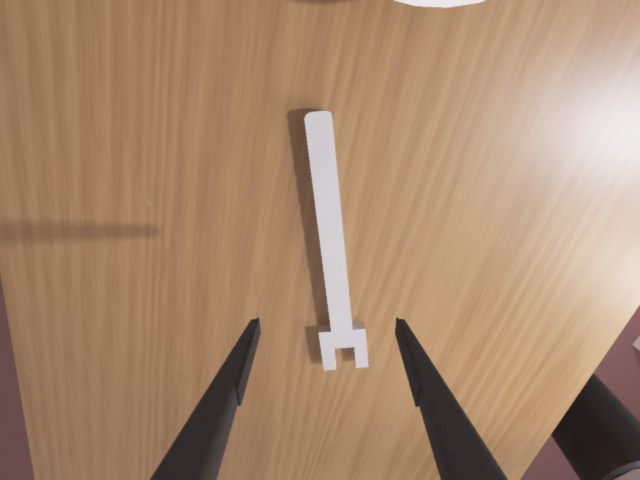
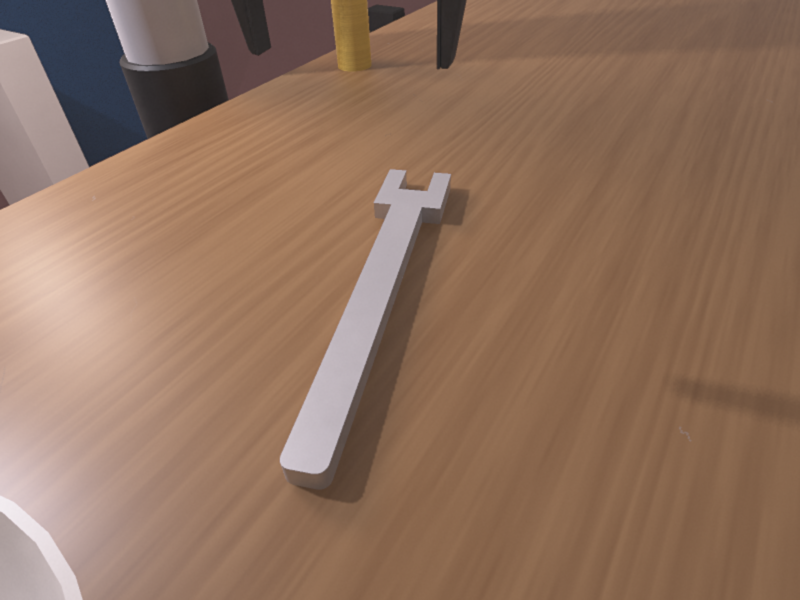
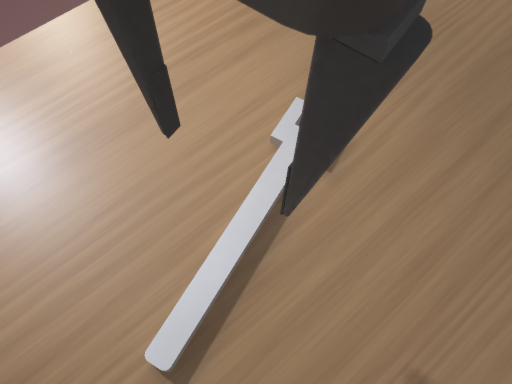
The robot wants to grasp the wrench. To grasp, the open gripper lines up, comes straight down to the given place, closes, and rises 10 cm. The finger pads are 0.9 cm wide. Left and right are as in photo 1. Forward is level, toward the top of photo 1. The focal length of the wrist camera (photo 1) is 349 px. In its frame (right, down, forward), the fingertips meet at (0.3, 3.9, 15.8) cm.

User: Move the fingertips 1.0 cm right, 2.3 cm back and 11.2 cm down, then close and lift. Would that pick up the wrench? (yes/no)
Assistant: yes
